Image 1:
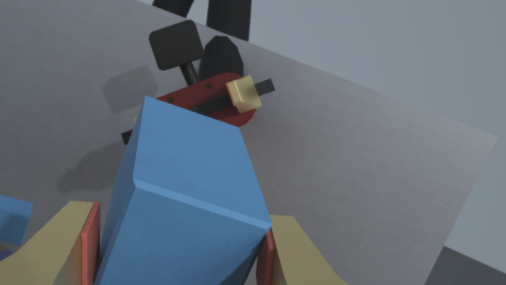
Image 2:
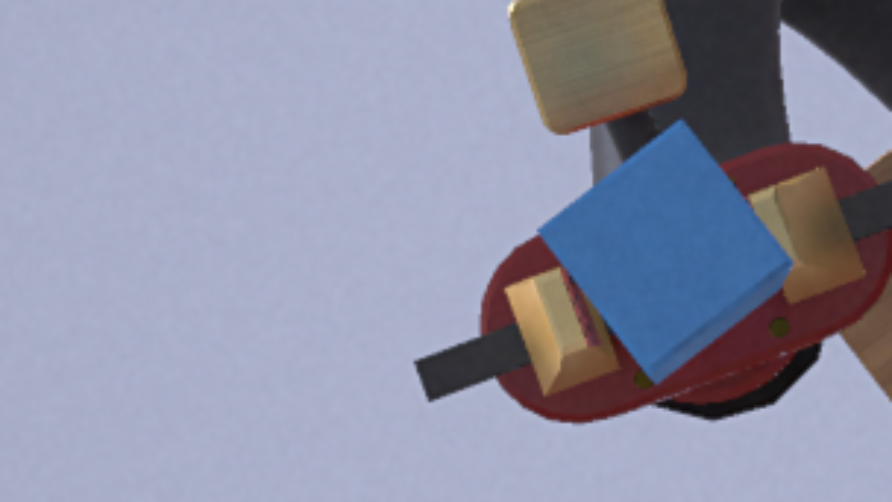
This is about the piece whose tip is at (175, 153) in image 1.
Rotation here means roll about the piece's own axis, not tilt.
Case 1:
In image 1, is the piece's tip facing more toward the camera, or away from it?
away
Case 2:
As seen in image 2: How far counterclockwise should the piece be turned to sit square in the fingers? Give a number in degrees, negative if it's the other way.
-17
